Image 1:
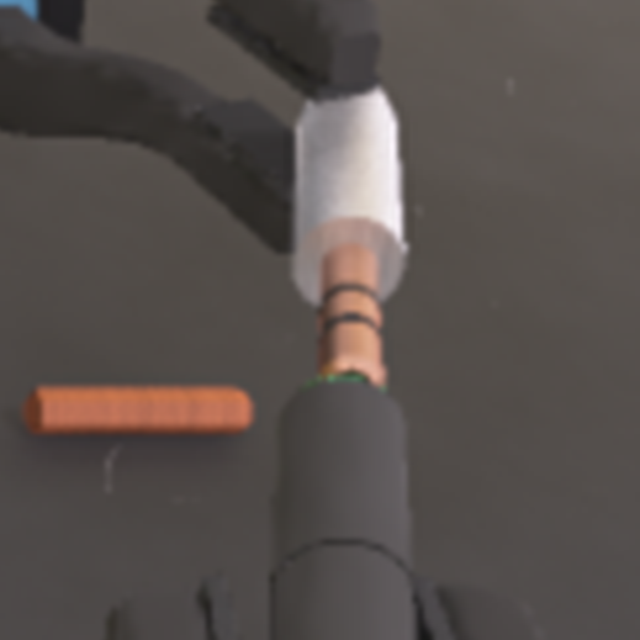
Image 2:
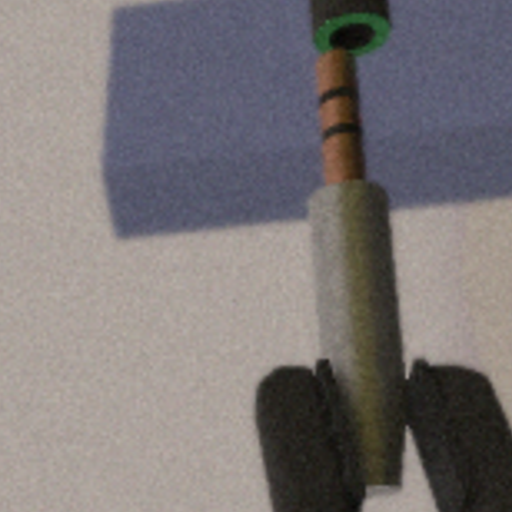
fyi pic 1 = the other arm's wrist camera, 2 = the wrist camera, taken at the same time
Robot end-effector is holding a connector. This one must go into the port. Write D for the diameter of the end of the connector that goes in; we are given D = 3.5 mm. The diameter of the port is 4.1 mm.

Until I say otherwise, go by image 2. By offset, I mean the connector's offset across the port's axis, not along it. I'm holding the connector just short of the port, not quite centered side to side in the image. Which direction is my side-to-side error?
Leftward.
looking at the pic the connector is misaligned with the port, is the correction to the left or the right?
to the right
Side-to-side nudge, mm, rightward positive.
2 mm
